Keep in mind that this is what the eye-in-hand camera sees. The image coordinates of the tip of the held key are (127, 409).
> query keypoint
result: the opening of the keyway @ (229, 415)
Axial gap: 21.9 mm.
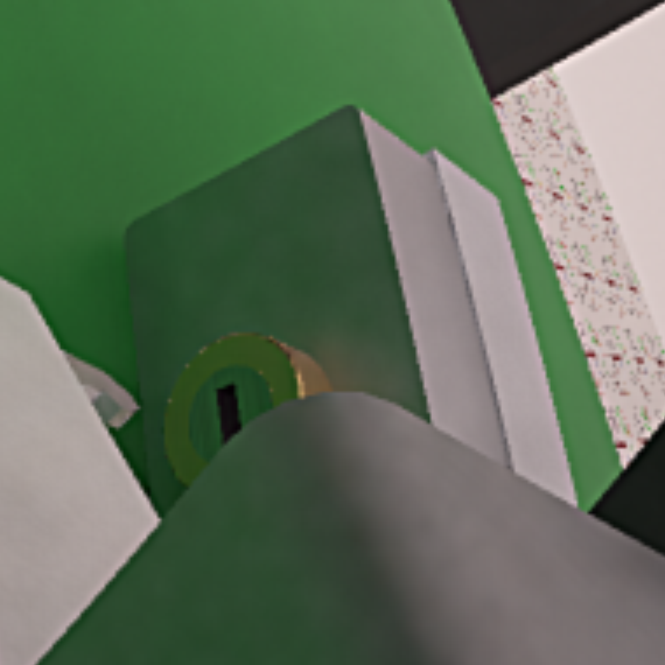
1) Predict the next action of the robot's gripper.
Tilt the held key's back end 5° toward the bottom of the picture, pivoting on its tip. Turn it 30° clockwise, as seen from its back end. Shift the held key 3.8 mm toward the top of the picture and 2.4 mm away from the viewer. Then guide it straight in.
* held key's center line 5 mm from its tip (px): (101, 396)
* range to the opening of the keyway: 17.7 cm
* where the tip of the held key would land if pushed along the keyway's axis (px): (232, 445)
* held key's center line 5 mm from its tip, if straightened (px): (99, 399)
